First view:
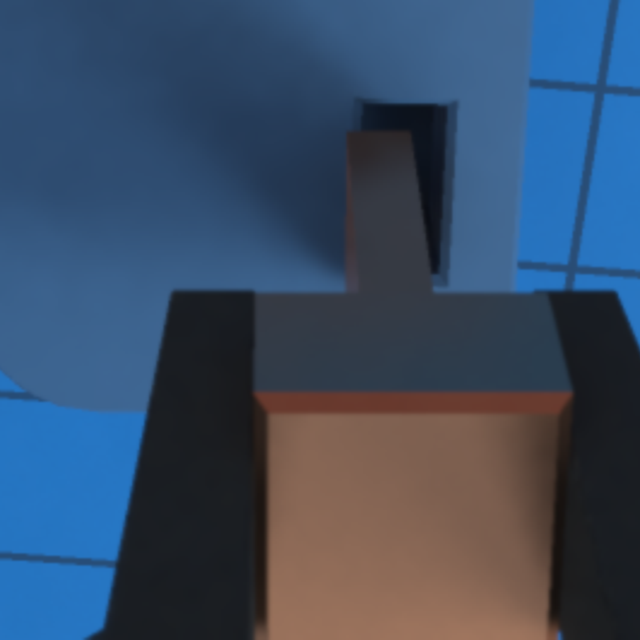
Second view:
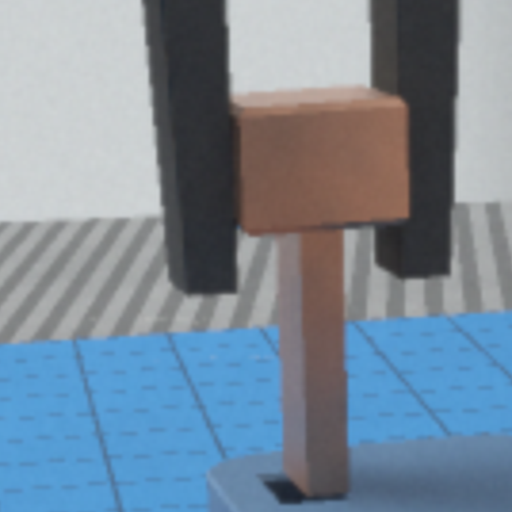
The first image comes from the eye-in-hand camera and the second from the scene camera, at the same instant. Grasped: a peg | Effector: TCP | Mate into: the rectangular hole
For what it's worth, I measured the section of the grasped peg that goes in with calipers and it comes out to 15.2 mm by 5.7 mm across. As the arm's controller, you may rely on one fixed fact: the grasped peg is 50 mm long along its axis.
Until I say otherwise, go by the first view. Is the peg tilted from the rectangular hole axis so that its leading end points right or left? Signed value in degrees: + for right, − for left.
0
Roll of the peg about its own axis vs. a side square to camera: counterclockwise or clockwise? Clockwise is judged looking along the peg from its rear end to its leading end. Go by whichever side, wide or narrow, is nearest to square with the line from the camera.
Clockwise
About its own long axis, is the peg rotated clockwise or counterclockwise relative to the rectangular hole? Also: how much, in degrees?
Counterclockwise, 1°
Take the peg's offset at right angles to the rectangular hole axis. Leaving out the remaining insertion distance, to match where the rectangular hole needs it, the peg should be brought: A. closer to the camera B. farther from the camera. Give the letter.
A
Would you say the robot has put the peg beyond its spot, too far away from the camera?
Yes
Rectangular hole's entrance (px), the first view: (401, 194)
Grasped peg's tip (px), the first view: (377, 207)
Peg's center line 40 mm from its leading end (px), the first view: (402, 454)
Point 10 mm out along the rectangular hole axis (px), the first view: (408, 245)
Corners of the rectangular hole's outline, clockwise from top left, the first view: (362, 106), (448, 107), (439, 279), (356, 277)
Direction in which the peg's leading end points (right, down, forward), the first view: [0.00, -0.35, 0.94]
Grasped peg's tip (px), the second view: (316, 482)
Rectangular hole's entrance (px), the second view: (302, 486)
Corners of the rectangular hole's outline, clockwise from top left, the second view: (261, 475), (317, 470), (343, 498), (285, 503)
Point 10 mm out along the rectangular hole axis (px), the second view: (299, 412)
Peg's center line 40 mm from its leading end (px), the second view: (307, 175)
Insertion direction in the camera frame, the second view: [0.05, 0.92, 0.38]
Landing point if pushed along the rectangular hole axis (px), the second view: (316, 483)
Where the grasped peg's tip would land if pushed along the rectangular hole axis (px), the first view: (377, 206)
